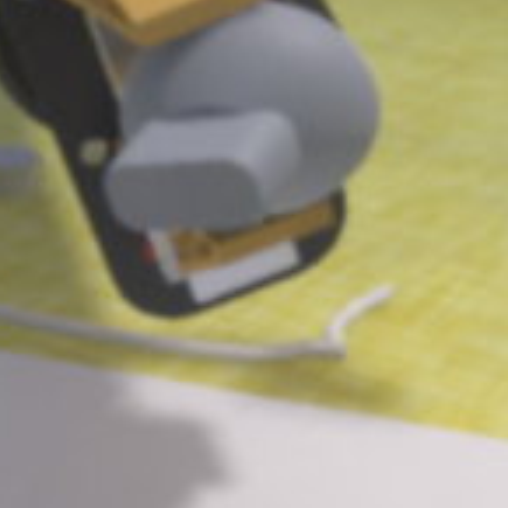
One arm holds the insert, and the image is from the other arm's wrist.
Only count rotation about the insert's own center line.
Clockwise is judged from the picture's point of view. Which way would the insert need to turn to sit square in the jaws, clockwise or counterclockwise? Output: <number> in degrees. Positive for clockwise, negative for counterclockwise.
-4.1
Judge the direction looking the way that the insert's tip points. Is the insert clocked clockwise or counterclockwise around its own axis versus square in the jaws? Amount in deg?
counterclockwise, 4.1 degrees
